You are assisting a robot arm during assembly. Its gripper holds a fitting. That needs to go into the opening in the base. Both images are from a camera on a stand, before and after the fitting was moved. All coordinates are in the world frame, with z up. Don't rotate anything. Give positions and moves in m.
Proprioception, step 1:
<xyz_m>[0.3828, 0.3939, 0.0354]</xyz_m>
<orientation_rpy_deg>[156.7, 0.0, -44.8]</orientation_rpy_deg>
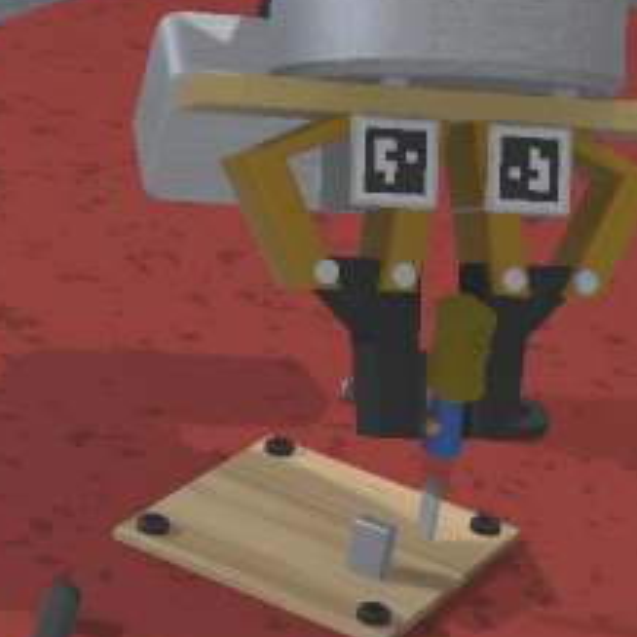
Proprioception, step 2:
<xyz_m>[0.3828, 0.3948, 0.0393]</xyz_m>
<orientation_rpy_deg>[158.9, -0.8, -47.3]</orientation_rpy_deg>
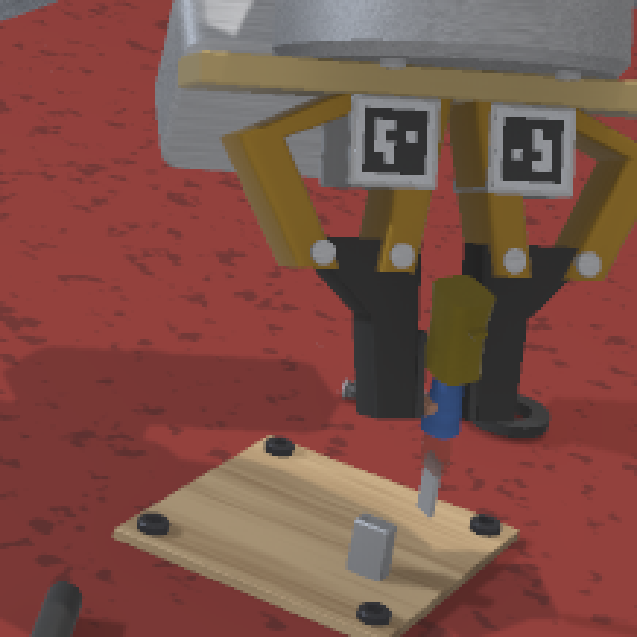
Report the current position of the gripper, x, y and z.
[0.3828, 0.3948, 0.0393]

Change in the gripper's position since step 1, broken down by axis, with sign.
[0.0000, 0.0009, 0.0039]

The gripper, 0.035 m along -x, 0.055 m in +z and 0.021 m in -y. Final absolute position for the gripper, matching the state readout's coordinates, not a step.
[0.3478, 0.3738, 0.0943]
